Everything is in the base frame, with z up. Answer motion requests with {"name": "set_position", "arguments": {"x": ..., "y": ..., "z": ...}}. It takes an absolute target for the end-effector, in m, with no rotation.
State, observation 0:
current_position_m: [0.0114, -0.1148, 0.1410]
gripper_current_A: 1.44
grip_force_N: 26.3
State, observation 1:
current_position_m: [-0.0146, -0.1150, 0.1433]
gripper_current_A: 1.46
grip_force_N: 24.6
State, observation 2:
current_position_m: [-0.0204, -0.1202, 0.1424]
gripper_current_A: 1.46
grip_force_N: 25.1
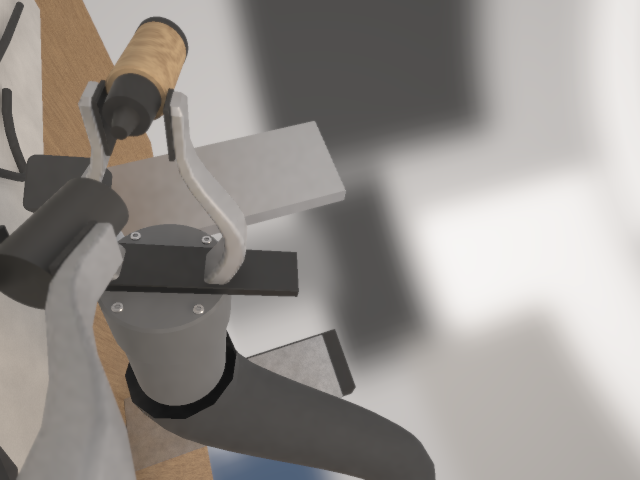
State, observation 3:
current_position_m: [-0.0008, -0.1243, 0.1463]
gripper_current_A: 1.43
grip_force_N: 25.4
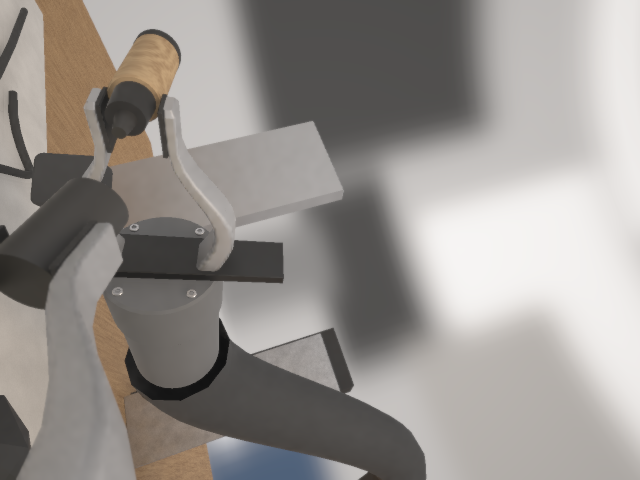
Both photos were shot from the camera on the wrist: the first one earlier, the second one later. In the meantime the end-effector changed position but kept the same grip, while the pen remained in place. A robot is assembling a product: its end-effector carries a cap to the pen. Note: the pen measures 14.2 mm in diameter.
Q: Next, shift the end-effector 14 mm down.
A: {"name": "set_position", "arguments": {"x": -0.0008, "y": -0.1243, "z": 0.1323}}
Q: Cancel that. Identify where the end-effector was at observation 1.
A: [-0.0146, -0.1150, 0.1433]
